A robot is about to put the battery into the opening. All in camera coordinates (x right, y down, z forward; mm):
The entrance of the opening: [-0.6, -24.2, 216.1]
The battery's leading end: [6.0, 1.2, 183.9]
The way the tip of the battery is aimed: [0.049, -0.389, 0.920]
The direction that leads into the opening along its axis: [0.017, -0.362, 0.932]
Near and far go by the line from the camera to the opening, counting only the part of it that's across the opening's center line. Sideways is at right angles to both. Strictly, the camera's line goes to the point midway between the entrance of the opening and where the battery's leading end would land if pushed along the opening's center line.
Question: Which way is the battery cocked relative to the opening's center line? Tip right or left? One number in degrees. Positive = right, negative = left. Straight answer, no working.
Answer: 2
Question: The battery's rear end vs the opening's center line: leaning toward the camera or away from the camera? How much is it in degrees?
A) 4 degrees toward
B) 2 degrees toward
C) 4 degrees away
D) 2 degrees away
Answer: D
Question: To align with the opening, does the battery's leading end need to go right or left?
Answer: left
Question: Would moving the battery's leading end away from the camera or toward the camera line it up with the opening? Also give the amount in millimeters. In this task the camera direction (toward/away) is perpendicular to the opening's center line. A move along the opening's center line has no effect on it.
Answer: toward, 12.0 mm
